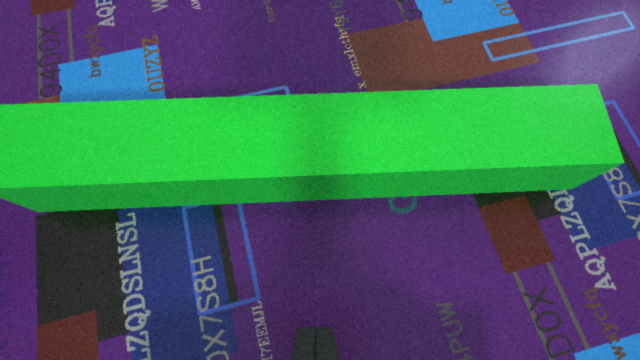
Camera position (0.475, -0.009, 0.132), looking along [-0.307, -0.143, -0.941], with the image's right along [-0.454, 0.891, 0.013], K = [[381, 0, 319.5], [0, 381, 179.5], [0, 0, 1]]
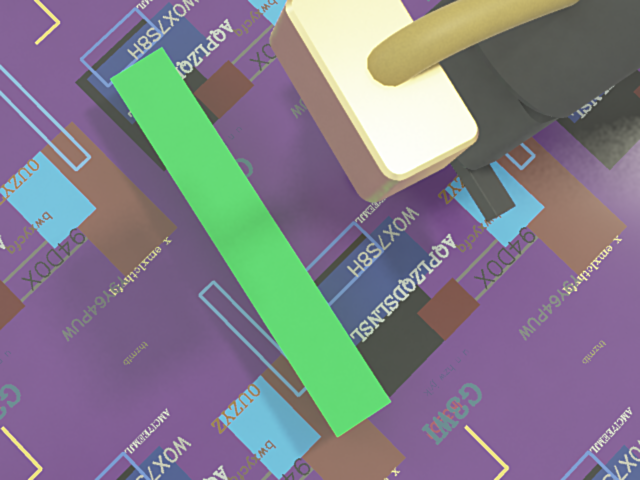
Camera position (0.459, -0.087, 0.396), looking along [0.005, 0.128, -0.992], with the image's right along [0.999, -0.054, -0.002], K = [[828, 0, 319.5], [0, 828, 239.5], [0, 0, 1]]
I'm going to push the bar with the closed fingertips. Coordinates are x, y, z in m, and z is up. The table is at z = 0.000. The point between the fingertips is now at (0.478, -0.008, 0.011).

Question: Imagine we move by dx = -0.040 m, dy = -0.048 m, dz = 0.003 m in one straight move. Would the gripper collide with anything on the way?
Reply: Yes
